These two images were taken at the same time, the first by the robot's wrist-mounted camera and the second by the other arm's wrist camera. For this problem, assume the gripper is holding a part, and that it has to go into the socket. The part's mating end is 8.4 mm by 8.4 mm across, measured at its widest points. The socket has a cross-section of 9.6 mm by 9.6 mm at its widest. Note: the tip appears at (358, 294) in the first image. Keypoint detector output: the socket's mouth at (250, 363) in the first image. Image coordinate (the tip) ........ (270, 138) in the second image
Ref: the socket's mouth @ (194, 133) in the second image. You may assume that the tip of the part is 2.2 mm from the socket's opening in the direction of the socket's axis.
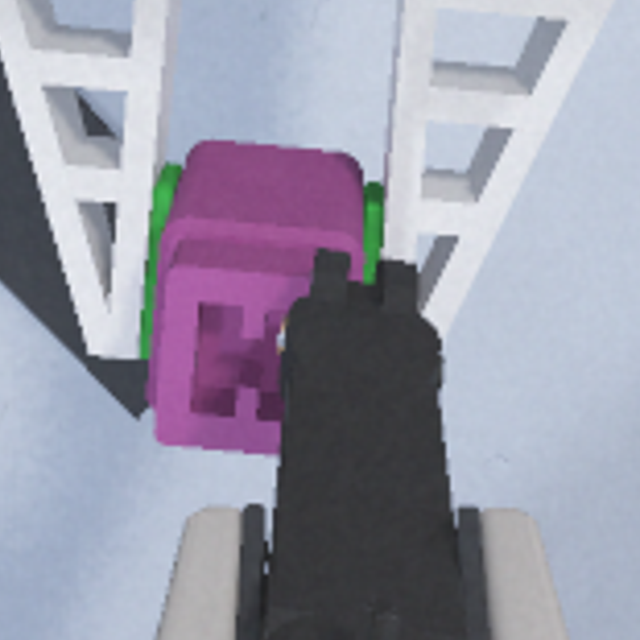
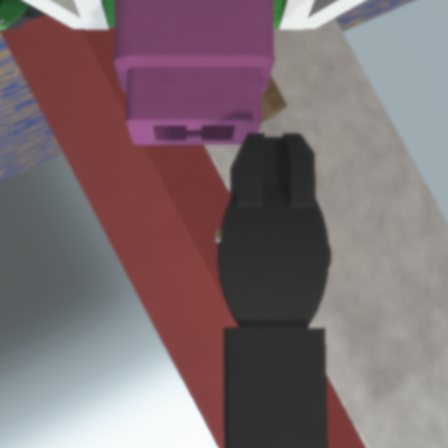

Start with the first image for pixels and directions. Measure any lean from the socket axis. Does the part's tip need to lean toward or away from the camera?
It needs to lean toward the camera.
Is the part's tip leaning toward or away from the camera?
It's leaning away from the camera.
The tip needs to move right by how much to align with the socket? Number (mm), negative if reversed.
-9
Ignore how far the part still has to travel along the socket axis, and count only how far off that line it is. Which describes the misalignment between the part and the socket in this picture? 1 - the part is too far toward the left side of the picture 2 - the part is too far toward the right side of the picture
2
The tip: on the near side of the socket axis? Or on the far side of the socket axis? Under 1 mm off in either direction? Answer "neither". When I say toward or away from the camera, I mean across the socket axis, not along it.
near side
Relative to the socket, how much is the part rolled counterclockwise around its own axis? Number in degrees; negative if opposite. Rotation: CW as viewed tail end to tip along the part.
-3.5
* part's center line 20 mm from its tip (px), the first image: (359, 401)
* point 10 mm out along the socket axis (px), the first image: (241, 421)
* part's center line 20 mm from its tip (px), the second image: (273, 318)
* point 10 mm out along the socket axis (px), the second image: (194, 215)
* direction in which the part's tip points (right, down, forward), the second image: [0.00, -0.98, 0.19]
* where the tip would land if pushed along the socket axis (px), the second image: (270, 119)
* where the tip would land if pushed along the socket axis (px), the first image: (358, 283)
